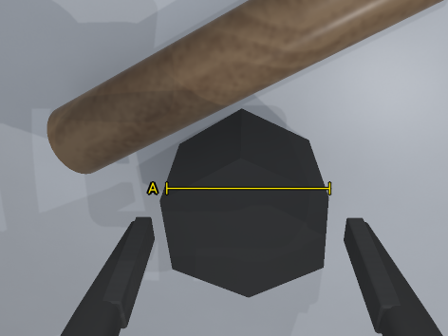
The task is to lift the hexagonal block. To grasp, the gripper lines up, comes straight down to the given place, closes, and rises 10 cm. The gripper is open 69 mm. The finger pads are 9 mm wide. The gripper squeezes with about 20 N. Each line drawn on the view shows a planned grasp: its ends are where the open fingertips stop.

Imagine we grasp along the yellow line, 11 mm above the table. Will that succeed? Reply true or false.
true
